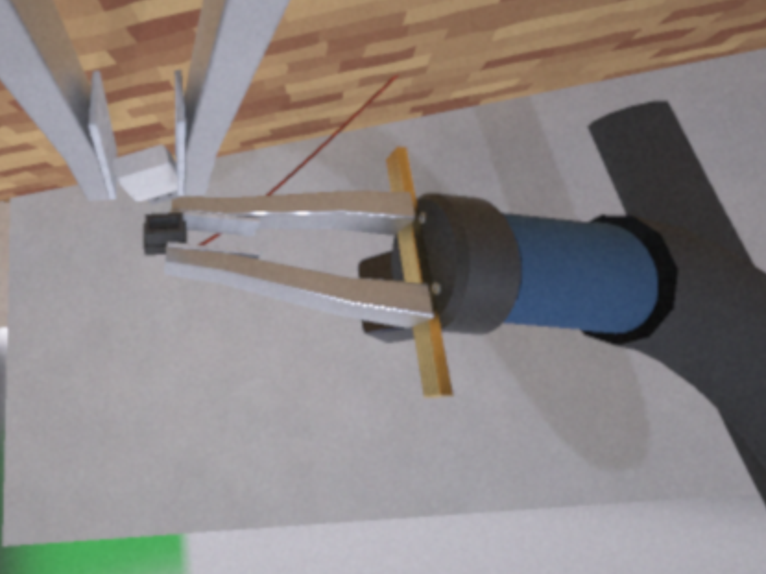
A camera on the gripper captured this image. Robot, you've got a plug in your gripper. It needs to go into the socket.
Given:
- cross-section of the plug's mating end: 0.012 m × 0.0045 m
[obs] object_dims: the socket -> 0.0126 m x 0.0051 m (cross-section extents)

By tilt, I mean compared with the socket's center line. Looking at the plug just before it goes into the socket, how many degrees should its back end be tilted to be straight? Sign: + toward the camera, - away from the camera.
-8°
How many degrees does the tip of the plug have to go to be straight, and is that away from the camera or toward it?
8°, toward the camera
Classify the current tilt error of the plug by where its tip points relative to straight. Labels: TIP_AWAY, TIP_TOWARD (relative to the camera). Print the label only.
TIP_AWAY
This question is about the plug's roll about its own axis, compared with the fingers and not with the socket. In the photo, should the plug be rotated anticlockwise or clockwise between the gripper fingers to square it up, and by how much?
It should be rotated 12° clockwise between the fingers.
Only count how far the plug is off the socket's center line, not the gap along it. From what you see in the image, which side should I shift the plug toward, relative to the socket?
The left
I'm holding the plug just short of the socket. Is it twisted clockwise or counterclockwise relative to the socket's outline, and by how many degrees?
Counterclockwise, 11 degrees.
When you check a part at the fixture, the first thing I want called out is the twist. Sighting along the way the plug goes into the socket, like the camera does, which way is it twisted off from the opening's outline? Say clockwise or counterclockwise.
counterclockwise
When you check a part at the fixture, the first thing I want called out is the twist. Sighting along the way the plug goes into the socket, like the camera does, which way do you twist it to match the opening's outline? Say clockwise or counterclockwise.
clockwise
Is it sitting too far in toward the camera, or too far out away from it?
Too far out away from it
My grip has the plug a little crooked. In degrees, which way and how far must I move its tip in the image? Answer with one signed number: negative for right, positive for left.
11°
